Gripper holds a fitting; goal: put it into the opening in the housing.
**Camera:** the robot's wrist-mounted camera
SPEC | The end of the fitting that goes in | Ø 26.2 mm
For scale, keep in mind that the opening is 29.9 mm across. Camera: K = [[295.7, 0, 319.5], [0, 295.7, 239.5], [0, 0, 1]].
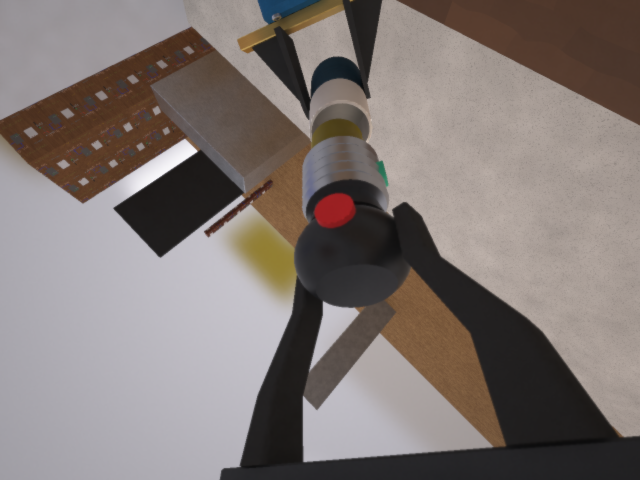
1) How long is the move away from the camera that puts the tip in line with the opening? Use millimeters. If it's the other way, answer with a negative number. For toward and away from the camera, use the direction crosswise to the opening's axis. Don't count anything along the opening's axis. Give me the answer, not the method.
-1.6

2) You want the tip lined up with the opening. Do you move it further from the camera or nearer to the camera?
nearer

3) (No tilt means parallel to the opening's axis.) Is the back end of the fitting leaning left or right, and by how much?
Right, 2°

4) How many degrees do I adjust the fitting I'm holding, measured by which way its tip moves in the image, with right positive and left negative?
2°

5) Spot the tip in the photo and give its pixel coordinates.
(336, 141)

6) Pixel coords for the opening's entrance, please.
(340, 132)

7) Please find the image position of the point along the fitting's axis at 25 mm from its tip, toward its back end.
(340, 172)

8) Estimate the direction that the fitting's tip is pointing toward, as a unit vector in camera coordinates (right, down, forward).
[-0.04, -0.76, 0.65]

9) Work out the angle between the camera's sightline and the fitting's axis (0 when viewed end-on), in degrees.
32

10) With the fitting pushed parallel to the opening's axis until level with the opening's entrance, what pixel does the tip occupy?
(336, 135)

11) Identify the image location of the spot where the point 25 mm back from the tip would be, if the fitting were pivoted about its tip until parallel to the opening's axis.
(338, 172)
